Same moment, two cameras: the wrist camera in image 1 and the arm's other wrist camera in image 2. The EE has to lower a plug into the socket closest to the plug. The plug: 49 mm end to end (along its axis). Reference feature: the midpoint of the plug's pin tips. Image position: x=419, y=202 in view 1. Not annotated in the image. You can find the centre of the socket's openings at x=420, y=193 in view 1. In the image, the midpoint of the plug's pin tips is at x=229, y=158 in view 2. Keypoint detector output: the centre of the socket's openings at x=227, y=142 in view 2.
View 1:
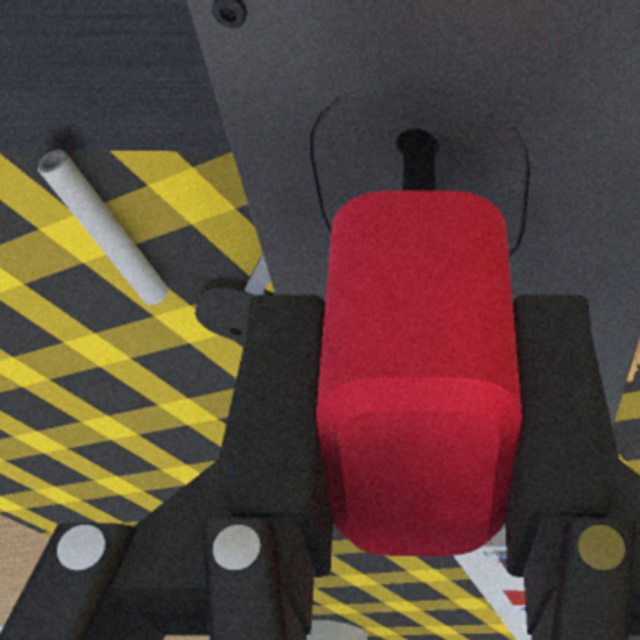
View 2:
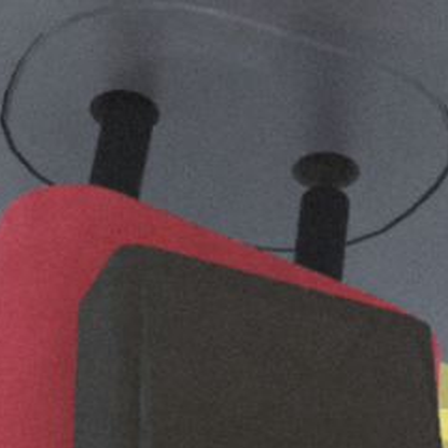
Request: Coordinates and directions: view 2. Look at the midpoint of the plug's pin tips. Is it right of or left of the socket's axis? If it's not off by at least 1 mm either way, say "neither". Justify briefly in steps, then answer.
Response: Tip at x=229, y=158, socket at x=227, y=142
Gap along the axis ≈ 1.5 mm
Pushed straight in, it lands at x=230, y=143
Its miss has a component of 3.4 px right
Scale that way ≈ 11.48 px/mm
Offset = 3.4 / 11.48 = 0.3 mm
Final answer: neither
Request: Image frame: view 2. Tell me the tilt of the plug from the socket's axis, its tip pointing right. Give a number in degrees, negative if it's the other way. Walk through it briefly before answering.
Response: Tip at x=229, y=158
10 mm back along its center line: x=215, y=245
If it were straight, that would be at x=220, y=258
The difference has a component of 6.1 px left
At about 11.92 px/mm, that's 6.1 / 11.92 = 0.5 mm
Its rear end leans asin(0.5 / 10) = 3° that way, so its tip points right
Final answer: 3
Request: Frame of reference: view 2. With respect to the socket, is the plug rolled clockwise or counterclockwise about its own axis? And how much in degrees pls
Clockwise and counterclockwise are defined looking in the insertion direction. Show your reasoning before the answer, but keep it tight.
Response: Across its tip, its midline runs from x=106, y=106 to x=346, y=207
Matched to the socket, that would run from x=105, y=109 to x=348, y=204
So it's rolled about 2° clockwise
Final answer: 2° clockwise
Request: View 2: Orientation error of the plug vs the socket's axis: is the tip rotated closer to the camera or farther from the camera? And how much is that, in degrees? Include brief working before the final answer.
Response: Tip at x=229, y=158
10 mm back along its center line: x=215, y=245
If it were straight, that would be at x=220, y=258
The difference has a component of 10.7 px closer to the camera
At about 6.18 px/mm, that's 10.7 / 6.18 = 1.7 mm
Its rear end leans asin(1.7 / 10) = 10° that way, so its tip points farther from the camera
Final answer: 10° farther
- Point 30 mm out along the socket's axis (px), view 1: x=387, y=365
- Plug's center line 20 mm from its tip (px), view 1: x=419, y=304
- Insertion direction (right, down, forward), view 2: [0.09, -0.93, 0.36]
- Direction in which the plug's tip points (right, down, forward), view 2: [0.13, -0.85, 0.51]
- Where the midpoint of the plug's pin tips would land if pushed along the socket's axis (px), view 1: x=420, y=194
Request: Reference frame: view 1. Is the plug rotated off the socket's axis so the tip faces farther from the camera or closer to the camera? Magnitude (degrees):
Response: 8° farther
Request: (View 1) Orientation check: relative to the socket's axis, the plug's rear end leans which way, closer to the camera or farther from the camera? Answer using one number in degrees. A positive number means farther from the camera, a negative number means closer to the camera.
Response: -8
